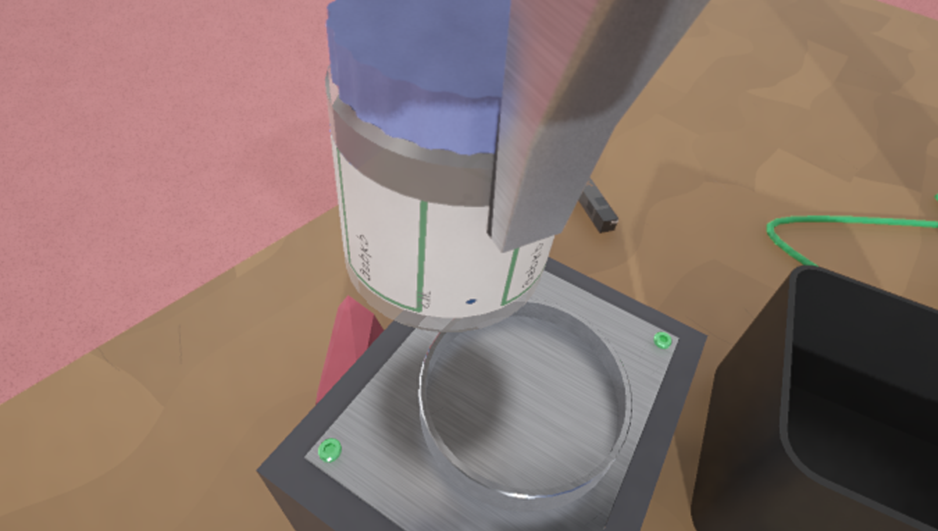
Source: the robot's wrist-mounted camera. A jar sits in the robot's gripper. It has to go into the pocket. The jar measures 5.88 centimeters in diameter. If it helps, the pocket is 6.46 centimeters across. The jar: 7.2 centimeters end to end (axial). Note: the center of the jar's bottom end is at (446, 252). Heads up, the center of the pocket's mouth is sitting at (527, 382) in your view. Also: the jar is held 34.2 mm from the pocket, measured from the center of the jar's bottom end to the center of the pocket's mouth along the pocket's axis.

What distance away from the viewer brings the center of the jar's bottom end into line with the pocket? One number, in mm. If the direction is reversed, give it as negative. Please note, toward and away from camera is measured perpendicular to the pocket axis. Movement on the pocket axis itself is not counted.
-20.5
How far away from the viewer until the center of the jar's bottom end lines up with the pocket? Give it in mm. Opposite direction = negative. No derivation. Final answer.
-20.5
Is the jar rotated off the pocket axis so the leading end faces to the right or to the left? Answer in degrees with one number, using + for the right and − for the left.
-2
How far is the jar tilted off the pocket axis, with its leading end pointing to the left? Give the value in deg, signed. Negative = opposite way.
2
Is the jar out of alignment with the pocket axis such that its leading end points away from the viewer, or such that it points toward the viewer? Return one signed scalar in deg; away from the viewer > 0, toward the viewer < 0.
0
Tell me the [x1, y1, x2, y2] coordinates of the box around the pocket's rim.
[426, 301, 626, 488]
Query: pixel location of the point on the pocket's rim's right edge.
(625, 396)
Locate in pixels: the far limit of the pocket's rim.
(532, 302)
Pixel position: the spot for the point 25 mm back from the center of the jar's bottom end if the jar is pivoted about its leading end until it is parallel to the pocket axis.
(449, 190)
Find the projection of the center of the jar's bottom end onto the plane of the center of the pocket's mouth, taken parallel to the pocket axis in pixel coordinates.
(444, 317)
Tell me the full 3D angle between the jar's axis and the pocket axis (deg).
2 deg
